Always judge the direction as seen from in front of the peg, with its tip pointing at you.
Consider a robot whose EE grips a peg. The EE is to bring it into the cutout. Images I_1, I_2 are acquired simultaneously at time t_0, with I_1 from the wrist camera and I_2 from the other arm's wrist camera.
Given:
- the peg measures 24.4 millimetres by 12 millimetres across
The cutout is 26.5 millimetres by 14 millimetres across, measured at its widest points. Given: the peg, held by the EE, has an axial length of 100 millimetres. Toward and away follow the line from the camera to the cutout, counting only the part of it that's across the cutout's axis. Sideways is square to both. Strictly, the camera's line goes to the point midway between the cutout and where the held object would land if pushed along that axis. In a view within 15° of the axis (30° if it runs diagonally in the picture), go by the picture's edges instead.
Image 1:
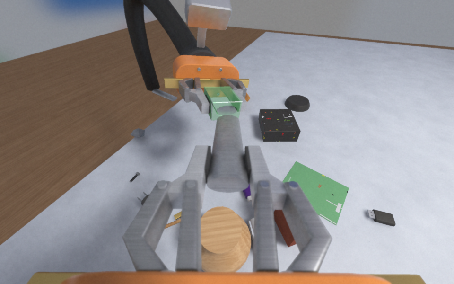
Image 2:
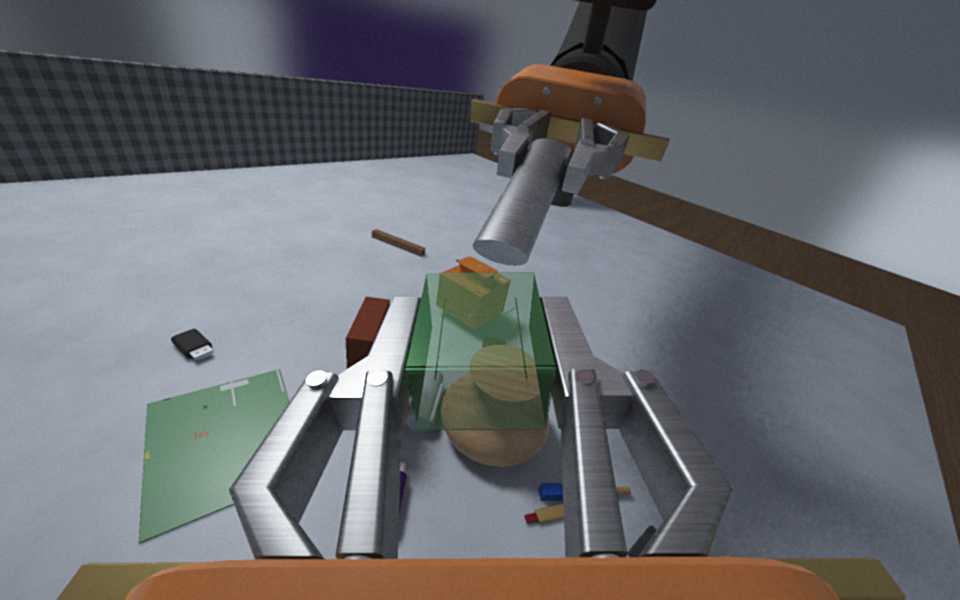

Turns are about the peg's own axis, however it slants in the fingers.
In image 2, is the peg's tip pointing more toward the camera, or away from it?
Toward
